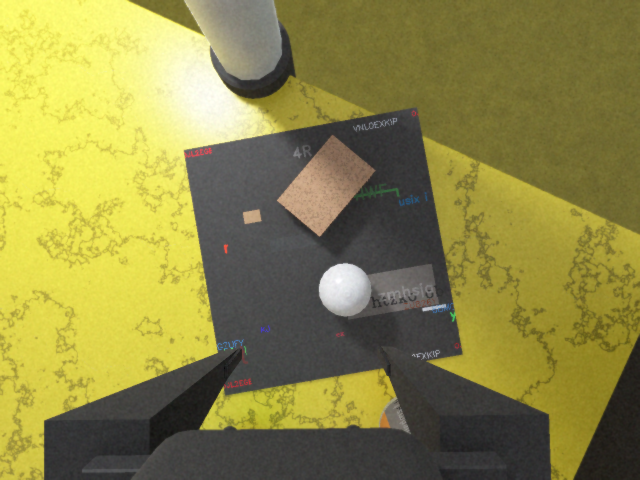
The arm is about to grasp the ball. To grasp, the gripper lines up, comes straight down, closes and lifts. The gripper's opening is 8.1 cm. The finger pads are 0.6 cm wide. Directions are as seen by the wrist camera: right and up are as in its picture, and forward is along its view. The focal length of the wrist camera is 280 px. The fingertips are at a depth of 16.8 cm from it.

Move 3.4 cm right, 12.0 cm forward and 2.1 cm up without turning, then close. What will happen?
It's held firmly, and lifts cleanly.

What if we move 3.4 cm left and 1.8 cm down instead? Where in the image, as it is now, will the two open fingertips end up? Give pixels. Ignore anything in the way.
(185, 383) and (320, 381)

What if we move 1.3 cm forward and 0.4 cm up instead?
(247, 339) and (373, 337)

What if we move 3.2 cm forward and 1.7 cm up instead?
(254, 311) and (368, 309)

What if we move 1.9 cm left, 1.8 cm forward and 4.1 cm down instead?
(221, 403) and (343, 402)

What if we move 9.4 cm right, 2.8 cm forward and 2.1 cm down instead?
(388, 367) and (504, 365)

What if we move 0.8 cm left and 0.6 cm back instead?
(224, 357) and (364, 355)

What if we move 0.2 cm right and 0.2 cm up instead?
(245, 350) and (380, 348)
